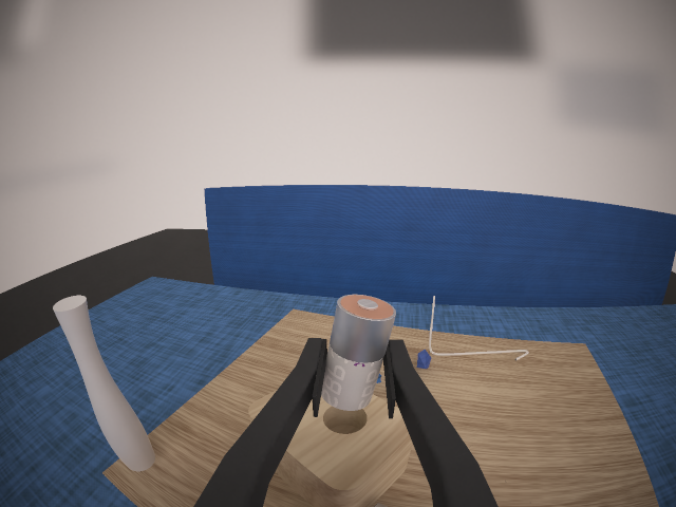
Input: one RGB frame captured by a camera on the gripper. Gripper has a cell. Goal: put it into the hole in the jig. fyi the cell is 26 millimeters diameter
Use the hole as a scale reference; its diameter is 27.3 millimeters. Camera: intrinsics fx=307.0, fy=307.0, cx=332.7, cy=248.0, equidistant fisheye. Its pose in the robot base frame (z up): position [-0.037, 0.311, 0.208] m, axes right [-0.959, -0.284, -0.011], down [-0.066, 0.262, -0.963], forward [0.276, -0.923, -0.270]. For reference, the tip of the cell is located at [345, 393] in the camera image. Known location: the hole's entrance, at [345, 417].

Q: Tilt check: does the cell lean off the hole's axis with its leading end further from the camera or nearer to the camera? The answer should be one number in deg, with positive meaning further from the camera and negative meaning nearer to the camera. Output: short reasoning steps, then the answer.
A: If it were straight, the cell would be seen about 47° from end-on
It's seen about 50° from end-on
Its upper end leans 50 - 47 = 3° further from the camera, so its leading end points nearer to the camera
So: -3
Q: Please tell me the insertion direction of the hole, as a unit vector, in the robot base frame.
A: [0.00, 0.00, -1.00]
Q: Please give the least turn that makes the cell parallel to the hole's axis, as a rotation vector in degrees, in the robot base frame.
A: [-5, 9, 0]
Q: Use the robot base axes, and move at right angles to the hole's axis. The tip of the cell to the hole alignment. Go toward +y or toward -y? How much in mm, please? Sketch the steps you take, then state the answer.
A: Move to the right ≈ -0.1 mm, along [-0.97, -0.24, 0.00]
Move further from the camera ≈ 18.2 mm, along [0.24, -0.97, 0.00]
y: -0.1 × -0.24 + 18.2 × -0.97 = -17.6 mm
So: -y, 17.6 mm
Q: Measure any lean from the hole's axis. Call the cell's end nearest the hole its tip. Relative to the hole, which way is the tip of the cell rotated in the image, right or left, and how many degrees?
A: Left, 10 degrees
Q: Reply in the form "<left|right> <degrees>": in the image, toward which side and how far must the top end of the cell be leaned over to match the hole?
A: left 10
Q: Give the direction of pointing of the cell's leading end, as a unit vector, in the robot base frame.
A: [0.16, 0.08, -0.98]
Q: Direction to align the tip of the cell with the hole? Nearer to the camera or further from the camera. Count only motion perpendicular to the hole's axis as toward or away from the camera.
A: further
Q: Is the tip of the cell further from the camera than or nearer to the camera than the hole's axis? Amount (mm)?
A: nearer, 18.2 mm
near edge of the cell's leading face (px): [345, 411]
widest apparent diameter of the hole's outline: 44 px
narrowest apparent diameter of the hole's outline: 31 px
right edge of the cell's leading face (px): [370, 397]
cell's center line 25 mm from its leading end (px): [355, 353]
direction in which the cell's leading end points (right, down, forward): [-0.17, 0.96, 0.23]
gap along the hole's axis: 38.0 mm
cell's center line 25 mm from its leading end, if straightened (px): [346, 354]
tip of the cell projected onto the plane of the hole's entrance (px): [344, 439]
